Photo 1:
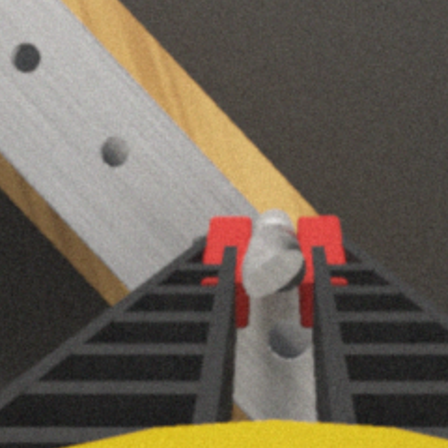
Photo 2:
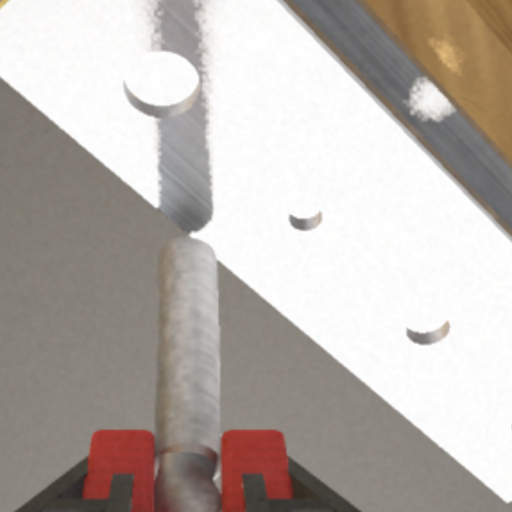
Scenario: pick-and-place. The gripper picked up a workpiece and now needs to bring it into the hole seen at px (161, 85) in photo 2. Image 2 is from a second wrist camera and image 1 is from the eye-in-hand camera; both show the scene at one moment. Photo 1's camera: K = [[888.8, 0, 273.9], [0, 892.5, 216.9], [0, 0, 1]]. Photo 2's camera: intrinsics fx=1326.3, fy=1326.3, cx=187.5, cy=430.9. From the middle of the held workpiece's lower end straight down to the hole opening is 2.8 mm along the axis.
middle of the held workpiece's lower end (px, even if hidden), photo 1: [274, 227]
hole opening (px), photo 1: [289, 339]
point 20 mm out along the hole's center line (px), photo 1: [292, 357]
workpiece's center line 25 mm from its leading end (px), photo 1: [274, 236]
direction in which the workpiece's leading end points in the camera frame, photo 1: [0.00, -0.05, 1.00]
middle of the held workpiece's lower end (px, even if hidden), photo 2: [187, 256]
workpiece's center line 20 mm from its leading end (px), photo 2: [187, 370]
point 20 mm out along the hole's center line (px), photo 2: [157, 199]
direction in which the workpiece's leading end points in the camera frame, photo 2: [0.00, -0.71, 0.70]
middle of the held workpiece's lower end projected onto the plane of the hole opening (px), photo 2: [188, 241]
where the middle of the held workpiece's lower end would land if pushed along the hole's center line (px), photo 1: [274, 226]

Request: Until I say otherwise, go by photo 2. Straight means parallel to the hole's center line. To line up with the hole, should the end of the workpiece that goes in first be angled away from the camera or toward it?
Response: toward

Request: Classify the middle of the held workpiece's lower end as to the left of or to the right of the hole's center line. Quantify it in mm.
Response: right, 3 mm

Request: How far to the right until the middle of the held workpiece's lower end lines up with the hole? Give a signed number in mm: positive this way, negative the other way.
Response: -3

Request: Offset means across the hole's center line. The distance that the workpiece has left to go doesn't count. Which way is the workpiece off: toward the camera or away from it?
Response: Away from the camera, 22 mm.

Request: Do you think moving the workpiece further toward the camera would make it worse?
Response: No
